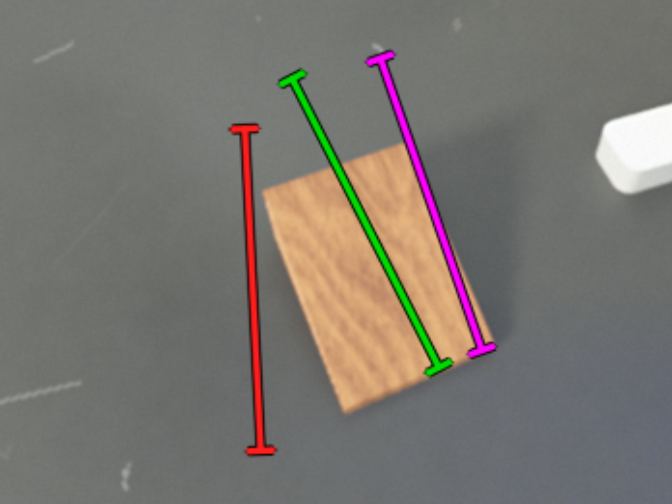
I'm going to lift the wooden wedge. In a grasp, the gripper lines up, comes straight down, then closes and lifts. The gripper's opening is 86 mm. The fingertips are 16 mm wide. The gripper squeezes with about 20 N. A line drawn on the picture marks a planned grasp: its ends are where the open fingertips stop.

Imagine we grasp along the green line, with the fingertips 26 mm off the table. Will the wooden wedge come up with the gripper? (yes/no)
no
